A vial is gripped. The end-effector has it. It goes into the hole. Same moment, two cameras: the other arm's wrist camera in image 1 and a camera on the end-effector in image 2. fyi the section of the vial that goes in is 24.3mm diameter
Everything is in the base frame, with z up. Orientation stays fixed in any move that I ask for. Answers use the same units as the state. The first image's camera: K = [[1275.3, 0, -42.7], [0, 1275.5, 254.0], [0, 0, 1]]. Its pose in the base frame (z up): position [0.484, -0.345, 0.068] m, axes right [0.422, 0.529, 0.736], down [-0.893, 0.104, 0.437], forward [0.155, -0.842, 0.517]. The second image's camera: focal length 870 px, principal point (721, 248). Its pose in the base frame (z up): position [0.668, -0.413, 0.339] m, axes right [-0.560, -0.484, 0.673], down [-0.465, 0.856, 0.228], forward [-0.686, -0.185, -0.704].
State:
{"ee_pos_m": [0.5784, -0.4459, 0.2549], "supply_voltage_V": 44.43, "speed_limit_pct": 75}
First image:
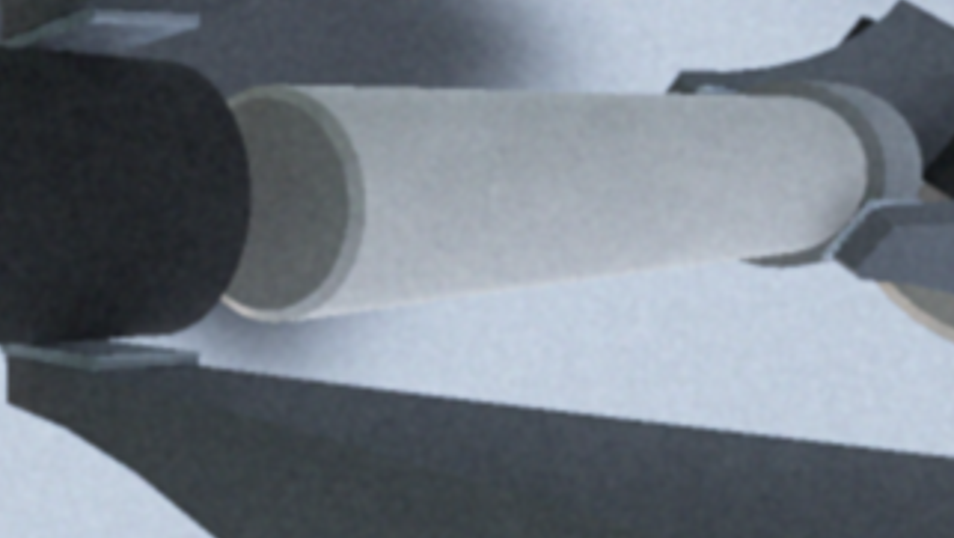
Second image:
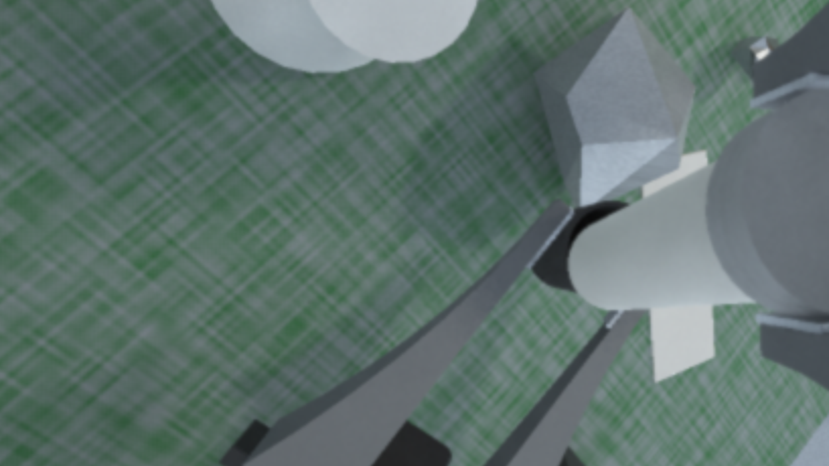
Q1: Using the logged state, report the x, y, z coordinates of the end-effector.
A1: [0.5784, -0.4459, 0.2549]
